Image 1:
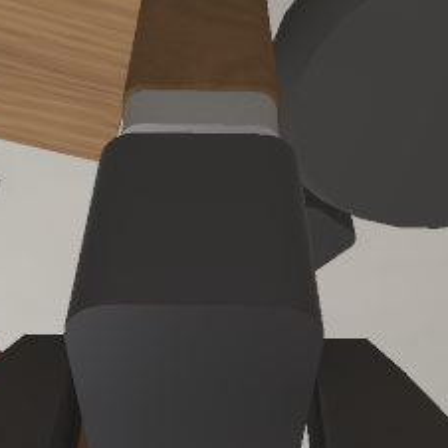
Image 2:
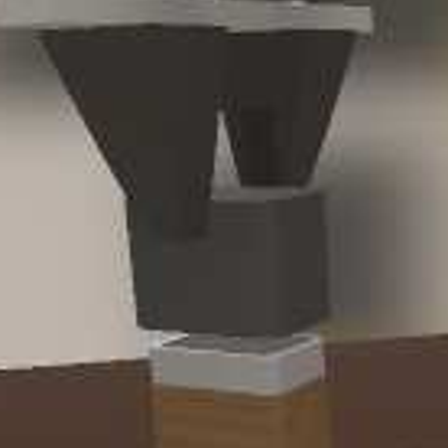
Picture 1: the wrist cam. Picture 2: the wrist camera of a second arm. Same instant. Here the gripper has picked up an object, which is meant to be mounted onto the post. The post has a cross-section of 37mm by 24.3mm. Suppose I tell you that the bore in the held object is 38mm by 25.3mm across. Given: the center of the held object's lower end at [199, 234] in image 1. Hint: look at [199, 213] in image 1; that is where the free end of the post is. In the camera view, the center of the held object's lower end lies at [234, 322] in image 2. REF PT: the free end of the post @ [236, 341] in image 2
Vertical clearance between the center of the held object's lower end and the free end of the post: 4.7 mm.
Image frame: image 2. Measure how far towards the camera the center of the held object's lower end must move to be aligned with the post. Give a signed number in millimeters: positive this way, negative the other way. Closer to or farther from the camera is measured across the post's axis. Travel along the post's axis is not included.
0
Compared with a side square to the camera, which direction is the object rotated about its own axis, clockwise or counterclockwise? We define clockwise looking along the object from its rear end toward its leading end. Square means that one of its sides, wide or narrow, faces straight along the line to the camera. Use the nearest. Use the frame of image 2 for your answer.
clockwise
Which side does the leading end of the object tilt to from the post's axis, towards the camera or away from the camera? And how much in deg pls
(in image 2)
0°
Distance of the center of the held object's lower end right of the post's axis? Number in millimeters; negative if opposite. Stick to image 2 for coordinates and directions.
0
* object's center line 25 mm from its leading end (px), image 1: [195, 375]
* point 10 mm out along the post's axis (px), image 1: [198, 259]
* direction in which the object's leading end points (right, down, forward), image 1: [0.00, -0.64, 0.77]
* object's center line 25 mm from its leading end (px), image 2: [226, 213]
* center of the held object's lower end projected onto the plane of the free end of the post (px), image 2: [236, 341]
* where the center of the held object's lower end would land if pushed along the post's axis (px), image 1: [199, 213]
